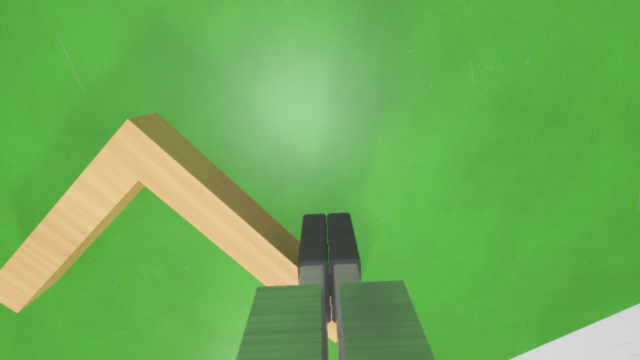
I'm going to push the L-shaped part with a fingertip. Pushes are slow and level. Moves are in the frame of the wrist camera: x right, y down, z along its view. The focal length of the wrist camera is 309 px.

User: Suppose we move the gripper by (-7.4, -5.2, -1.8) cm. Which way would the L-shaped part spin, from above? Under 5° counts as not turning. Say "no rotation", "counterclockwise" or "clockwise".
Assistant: no rotation

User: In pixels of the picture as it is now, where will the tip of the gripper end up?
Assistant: (139, 114)
